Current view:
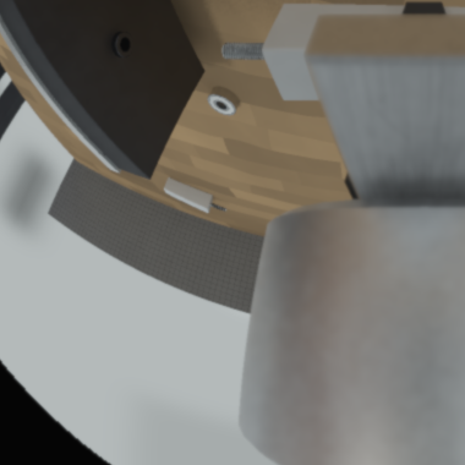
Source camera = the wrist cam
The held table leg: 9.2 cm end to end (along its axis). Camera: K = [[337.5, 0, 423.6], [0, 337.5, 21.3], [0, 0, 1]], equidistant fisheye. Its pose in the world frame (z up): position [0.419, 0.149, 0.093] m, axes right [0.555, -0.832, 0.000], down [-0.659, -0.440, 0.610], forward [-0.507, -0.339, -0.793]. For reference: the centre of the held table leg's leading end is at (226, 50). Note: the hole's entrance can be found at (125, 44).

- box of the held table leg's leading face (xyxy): [221, 42, 230, 58]
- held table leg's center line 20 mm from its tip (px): (274, 51)
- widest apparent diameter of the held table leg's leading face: 16 px
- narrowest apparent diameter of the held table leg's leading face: 8 px
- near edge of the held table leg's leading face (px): (221, 50)
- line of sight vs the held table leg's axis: 57 degrees
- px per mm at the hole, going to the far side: 1.5
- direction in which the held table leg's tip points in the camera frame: [-1.00, 0.01, 0.00]
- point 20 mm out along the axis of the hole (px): (153, 46)
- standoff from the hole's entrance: 61 mm
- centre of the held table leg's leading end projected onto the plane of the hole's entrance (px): (121, 45)
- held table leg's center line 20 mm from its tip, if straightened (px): (274, 52)
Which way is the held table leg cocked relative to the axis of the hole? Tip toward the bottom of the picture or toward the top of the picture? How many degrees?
1 degree down
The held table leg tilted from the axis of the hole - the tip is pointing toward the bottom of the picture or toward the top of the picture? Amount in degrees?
1 degree down
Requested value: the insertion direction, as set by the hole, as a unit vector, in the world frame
[-0.56, 0.83, 0.00]
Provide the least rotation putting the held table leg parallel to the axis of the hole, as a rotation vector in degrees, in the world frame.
[-1, 0, -1]
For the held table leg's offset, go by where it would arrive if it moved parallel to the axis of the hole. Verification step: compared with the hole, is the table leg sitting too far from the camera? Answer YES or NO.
NO
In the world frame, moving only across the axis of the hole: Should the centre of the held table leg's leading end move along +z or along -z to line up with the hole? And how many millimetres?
2 mm -z
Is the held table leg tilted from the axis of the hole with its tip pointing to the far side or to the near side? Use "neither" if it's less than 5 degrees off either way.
neither
